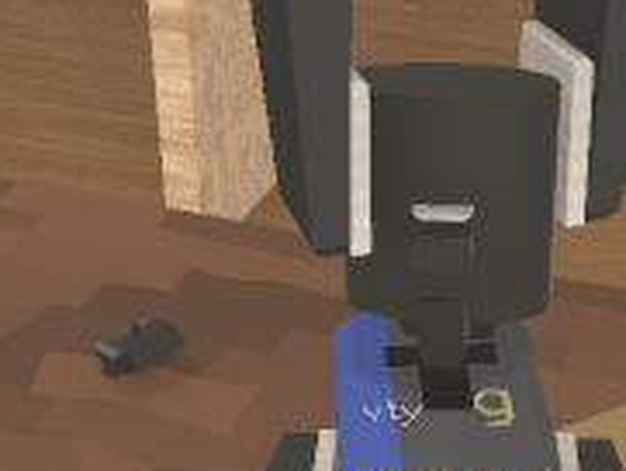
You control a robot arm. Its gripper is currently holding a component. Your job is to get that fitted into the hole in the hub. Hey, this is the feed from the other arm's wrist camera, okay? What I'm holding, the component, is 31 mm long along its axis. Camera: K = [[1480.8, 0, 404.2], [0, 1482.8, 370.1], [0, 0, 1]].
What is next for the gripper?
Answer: Swing the component's back end 5° toward the viewer, pivoting on its leading end. Turn it 10° anticlockwise, as seen from its back end. Then push it straight in.
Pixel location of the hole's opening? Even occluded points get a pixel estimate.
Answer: x=444, y=376
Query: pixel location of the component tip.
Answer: x=445, y=346
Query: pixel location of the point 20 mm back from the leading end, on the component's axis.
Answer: x=448, y=179
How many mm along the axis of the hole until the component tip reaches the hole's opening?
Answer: 3.9 mm
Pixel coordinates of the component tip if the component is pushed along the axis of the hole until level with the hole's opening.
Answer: x=444, y=375
